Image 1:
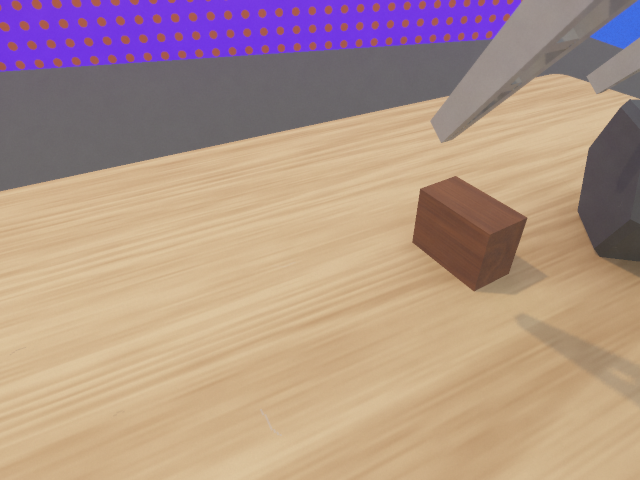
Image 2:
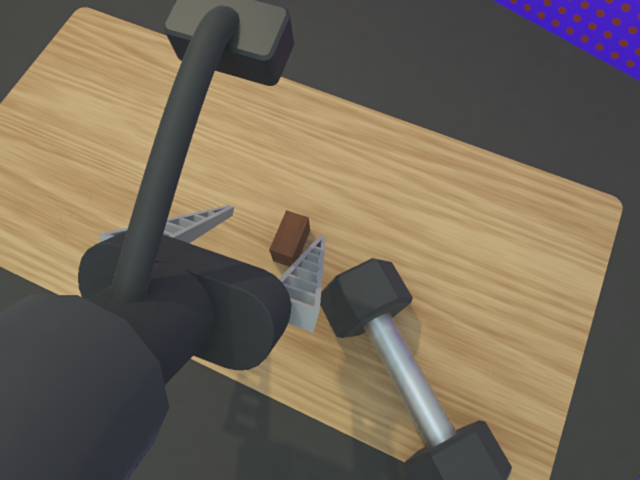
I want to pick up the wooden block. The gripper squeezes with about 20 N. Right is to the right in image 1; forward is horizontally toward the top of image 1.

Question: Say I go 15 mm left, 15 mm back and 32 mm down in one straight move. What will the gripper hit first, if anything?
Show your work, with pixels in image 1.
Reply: Path of the gripper's tip: [526, 104] to [475, 211]
Height above the table: 76 mm to 44 mm
Nothing is in the way.
Answer: Nothing
